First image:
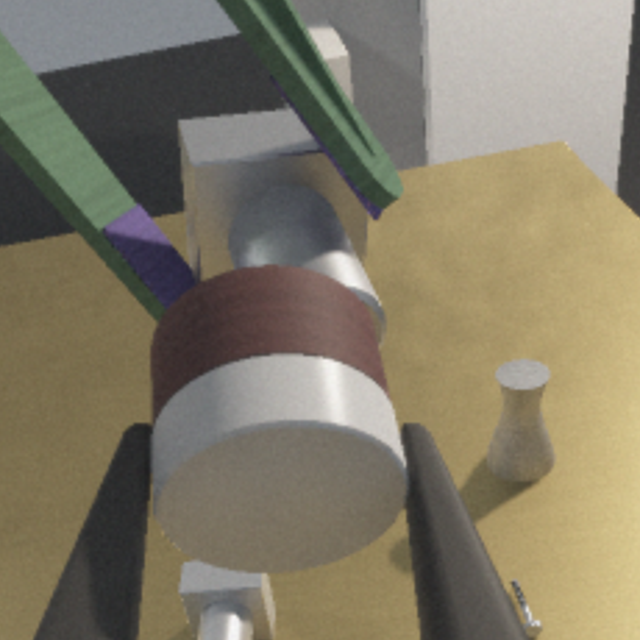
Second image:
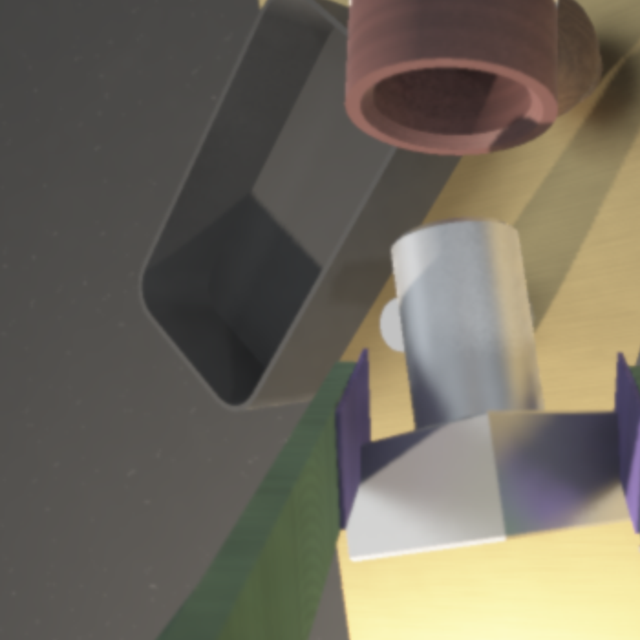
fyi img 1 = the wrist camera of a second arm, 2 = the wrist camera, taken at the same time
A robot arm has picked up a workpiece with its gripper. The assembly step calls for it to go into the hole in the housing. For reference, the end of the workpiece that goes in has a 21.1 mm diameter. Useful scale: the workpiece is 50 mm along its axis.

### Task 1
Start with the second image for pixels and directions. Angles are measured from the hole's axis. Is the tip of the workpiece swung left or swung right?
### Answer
It's swung left.
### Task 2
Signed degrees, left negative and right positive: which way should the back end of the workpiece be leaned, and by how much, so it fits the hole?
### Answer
-9°
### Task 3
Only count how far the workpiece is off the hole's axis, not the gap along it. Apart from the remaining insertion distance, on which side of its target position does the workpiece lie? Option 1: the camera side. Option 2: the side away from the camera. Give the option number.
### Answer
2
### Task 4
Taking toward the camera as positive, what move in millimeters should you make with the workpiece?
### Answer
16.9 mm
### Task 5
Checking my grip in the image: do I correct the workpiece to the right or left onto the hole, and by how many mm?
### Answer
Left, 0.8 mm
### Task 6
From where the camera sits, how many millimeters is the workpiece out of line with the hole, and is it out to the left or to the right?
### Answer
0.8 mm, to the right
